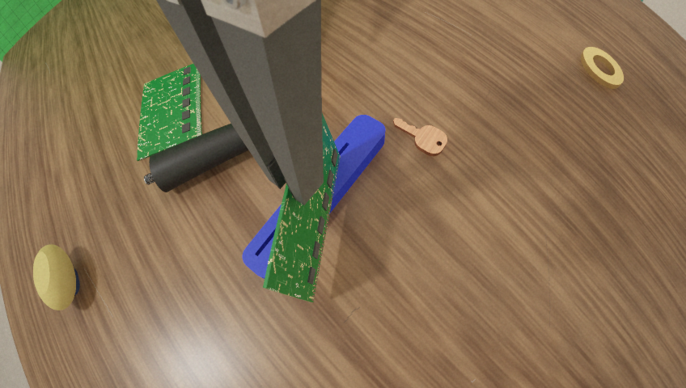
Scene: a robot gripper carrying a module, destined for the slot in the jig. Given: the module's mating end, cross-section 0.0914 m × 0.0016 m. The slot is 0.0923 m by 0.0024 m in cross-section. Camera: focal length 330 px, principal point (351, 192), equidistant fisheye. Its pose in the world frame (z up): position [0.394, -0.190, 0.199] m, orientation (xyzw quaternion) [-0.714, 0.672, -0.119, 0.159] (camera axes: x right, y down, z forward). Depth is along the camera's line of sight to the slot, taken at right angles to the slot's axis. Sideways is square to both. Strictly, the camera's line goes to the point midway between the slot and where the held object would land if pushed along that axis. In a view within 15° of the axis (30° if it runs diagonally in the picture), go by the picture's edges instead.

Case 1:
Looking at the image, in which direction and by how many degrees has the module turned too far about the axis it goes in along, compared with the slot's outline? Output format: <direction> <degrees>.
counterclockwise 27
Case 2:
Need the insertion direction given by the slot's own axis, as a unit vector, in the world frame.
[0.00, 0.00, -1.00]
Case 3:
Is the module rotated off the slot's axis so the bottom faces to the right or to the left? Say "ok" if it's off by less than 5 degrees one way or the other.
Right
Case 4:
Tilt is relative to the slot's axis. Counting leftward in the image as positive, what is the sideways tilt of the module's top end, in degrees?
6°
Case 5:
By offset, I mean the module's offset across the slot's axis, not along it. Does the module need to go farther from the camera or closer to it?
Farther from the camera, by 23.2 mm.
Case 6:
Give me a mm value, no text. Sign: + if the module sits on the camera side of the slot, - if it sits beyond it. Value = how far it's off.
23.2
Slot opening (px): (303, 196)
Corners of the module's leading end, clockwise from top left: (337, 160), (339, 160), (314, 298), (311, 298)
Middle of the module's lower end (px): (326, 225)
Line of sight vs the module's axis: 23 degrees
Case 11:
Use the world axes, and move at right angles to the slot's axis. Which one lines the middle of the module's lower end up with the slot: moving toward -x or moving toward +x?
+x
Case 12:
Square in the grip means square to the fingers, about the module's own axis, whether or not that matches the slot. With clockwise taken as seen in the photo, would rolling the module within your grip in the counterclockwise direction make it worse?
Yes
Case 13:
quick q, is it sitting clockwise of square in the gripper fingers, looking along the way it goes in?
no
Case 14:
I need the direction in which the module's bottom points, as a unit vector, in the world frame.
[0.00, -0.13, -0.99]
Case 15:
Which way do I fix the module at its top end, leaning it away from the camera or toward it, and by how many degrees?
Toward the camera, 4°
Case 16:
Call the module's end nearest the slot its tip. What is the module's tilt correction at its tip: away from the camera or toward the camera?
The tip needs 4° away from the camera.
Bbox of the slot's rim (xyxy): [256, 143, 348, 254]
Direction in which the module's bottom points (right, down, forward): [0.17, 0.39, 0.90]
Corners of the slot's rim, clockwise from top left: (345, 143), (348, 145), (259, 254), (256, 252)
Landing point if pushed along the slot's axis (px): (326, 225)
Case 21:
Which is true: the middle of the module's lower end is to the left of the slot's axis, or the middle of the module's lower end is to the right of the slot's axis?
Right
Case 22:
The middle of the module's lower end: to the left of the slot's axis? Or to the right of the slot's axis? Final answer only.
Right
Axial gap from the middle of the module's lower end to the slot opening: 0.6 mm
